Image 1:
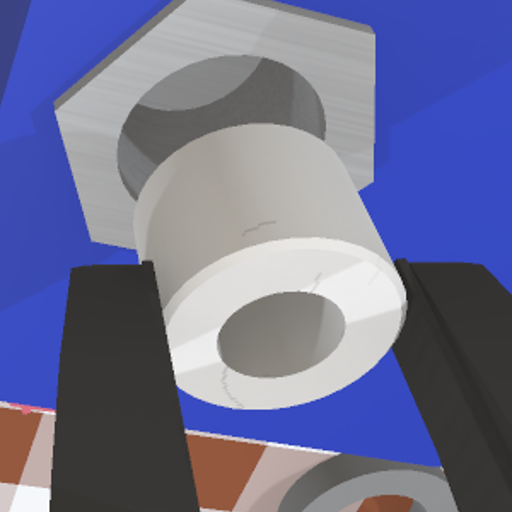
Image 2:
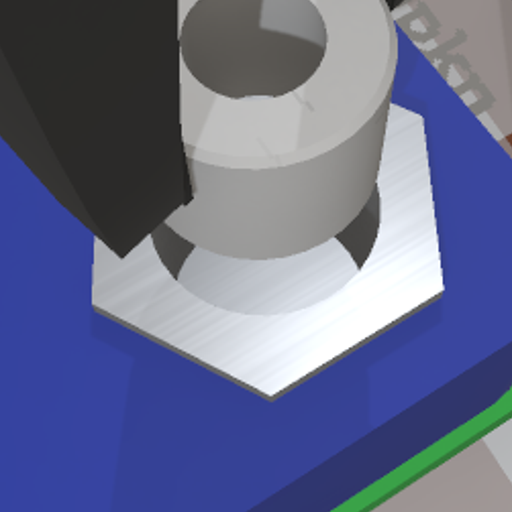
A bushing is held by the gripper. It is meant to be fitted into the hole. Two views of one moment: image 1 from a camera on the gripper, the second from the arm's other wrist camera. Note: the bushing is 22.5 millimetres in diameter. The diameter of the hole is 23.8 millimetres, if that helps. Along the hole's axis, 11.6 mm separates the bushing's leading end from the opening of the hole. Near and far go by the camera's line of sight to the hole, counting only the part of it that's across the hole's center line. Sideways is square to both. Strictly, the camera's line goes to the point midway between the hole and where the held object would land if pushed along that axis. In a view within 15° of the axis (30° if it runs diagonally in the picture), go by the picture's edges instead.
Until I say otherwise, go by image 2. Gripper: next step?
It's lined up and straight, so guide it straight in.
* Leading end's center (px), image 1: (240, 214)
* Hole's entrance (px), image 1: (220, 147)
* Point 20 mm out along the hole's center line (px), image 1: (258, 266)
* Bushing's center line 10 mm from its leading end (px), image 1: (261, 279)
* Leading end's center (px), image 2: (258, 148)
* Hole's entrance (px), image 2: (264, 205)
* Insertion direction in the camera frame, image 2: [0.02, 0.48, 0.88]
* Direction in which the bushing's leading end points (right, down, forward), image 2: [0.02, 0.47, 0.88]
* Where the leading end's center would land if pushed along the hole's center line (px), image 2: (261, 204)
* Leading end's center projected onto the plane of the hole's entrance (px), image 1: (219, 149)
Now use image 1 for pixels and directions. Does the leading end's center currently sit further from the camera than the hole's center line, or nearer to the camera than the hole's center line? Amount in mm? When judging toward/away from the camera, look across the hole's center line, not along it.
0 mm
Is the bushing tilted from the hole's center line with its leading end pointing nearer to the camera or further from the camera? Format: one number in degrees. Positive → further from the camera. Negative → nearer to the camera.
0
